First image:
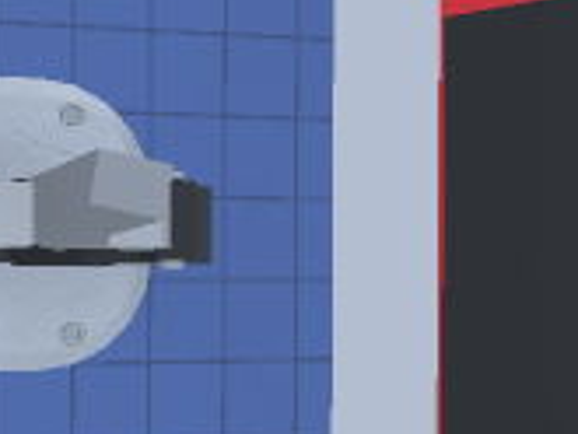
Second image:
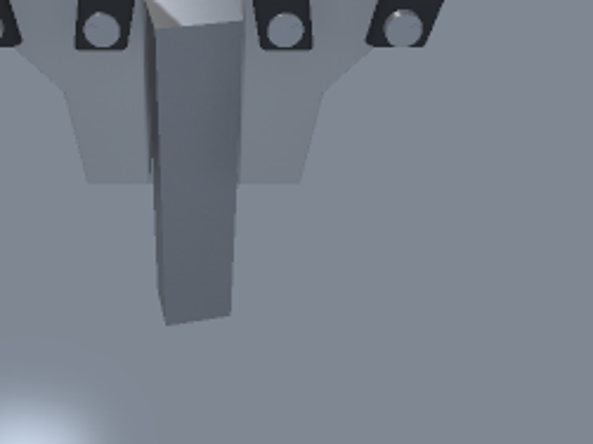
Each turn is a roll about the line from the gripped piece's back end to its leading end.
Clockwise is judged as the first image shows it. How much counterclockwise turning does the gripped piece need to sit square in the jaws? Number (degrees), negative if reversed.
12
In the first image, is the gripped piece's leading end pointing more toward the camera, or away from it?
toward
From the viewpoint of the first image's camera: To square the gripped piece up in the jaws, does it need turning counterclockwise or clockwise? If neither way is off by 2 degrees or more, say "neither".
counterclockwise
